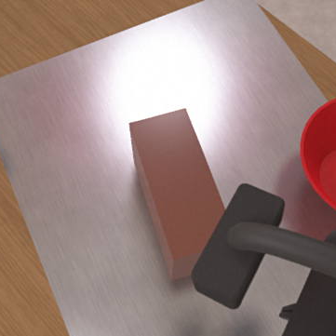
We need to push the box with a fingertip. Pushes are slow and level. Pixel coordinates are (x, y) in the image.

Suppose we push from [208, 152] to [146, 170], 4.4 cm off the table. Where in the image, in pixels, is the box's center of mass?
[178, 196]

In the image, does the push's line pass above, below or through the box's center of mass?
Above it

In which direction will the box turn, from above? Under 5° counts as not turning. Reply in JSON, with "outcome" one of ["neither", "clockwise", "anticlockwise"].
{"outcome": "anticlockwise"}
